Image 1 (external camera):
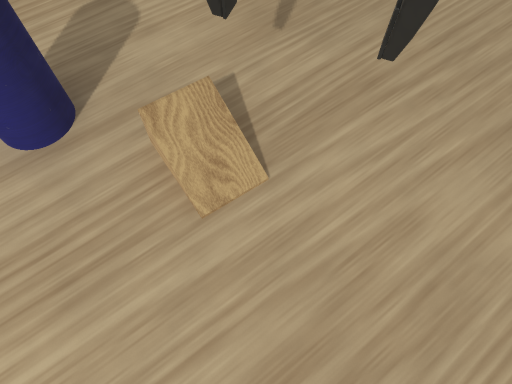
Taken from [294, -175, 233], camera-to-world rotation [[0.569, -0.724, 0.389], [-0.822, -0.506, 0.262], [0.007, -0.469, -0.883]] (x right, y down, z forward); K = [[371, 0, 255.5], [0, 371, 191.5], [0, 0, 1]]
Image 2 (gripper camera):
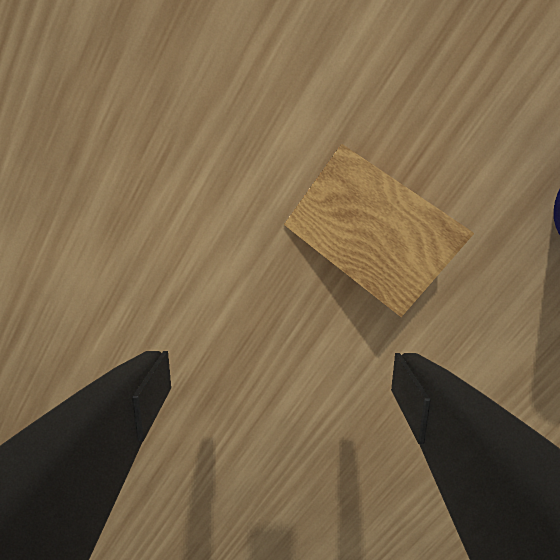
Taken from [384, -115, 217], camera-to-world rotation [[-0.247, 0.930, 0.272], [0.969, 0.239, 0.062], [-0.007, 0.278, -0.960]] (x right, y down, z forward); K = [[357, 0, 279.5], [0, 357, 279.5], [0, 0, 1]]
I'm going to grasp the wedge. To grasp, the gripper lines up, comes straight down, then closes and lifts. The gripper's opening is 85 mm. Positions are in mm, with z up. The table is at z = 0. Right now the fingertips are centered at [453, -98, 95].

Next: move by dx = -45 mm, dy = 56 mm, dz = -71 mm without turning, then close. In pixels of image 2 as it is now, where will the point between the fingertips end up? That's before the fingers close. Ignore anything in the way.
[400, 255]

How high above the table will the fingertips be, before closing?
25 mm

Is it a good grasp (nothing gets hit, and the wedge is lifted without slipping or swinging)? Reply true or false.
false

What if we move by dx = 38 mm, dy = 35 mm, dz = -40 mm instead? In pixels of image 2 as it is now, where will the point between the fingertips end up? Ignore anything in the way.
[327, 408]

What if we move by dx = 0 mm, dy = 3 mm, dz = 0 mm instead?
[289, 372]

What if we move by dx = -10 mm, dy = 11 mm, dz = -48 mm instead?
[308, 308]
